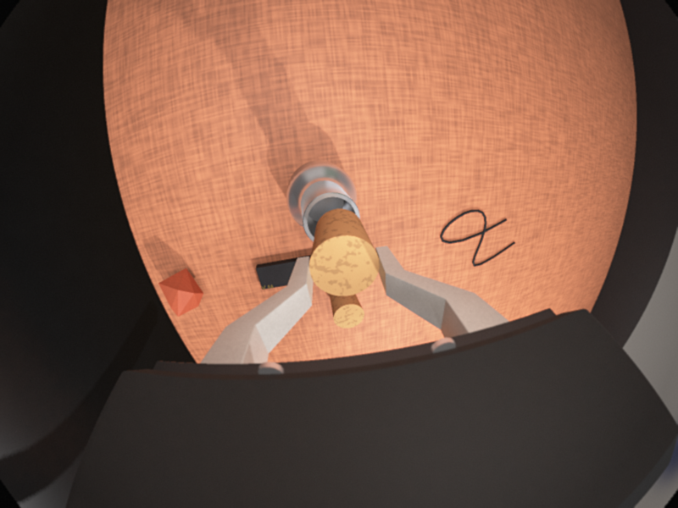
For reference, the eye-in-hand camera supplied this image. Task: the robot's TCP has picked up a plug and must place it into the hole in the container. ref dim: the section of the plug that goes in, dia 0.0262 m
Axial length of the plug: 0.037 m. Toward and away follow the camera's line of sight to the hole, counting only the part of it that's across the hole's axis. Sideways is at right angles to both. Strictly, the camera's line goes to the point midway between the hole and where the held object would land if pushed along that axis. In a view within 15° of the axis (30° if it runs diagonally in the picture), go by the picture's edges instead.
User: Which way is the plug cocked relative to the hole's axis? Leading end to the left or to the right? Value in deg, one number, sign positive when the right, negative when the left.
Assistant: 7
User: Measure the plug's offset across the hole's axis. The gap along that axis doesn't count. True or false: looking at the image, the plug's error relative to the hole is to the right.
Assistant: True
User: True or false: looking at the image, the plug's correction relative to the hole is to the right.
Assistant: False
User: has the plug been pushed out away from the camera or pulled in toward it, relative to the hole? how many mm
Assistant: pushed out away from the camera, 4.3 mm
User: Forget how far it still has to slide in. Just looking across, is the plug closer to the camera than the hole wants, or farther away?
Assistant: farther away
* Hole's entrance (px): [332, 221]
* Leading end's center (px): [339, 231]
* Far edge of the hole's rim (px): [341, 241]
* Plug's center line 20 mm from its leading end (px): [341, 248]
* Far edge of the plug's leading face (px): [348, 250]
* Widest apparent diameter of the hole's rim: 49 px
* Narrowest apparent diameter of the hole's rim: 46 px
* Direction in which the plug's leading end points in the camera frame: [-0.06, -0.47, 0.88]
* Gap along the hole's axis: 0.69 cm
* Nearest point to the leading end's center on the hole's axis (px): [333, 225]
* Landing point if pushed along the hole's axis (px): [337, 226]
